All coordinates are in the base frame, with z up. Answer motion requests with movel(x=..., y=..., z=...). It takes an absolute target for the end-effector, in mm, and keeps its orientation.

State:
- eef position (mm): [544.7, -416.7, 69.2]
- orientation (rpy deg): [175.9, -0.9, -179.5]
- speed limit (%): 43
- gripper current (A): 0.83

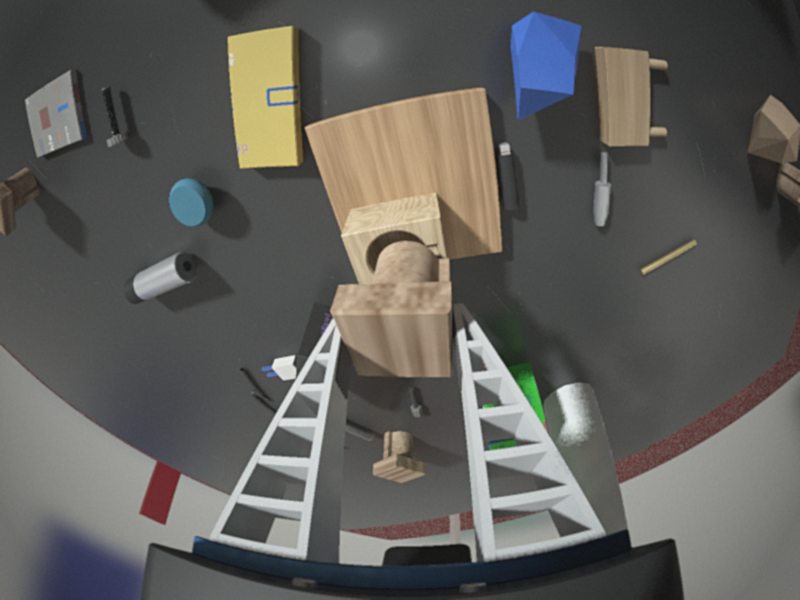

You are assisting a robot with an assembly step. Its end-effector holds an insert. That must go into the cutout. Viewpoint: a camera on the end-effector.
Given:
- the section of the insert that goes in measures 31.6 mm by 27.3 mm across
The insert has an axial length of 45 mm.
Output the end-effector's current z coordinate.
69.2

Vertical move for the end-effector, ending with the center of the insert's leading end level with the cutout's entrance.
movel(x=544.7, y=-416.7, z=66.1)

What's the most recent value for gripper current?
0.83 A
